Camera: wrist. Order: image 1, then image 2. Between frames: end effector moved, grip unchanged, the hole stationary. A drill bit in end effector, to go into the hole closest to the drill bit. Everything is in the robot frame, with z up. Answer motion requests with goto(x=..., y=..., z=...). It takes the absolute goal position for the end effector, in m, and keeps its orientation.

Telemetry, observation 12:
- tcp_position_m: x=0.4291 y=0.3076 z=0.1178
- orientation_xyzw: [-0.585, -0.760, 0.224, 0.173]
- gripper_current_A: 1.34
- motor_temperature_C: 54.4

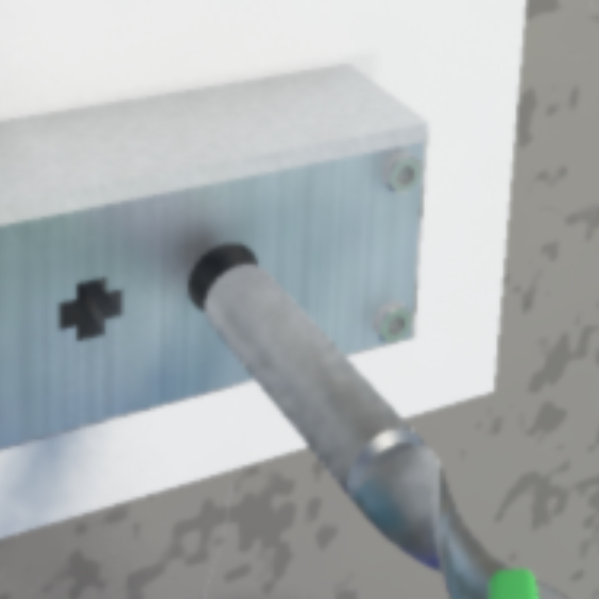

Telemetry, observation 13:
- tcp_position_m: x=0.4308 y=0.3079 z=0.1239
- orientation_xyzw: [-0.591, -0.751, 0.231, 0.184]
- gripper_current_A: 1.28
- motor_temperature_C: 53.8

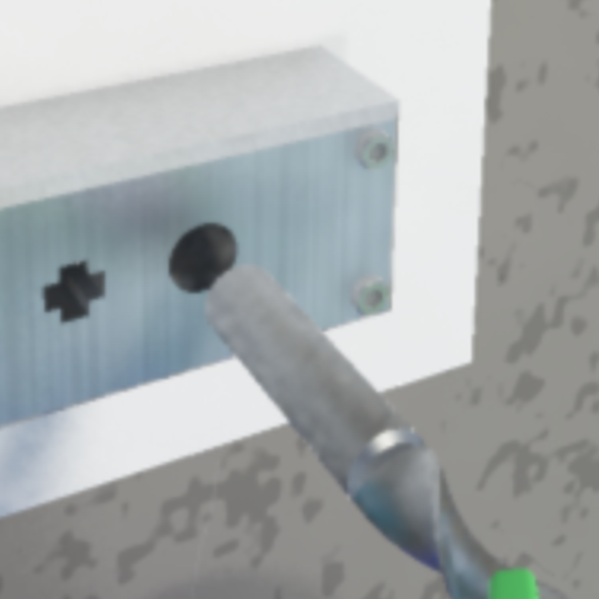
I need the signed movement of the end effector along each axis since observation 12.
x=0.0017 y=0.0003 z=0.0061

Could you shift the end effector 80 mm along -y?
goto(x=0.4308, y=0.2279, z=0.1239)
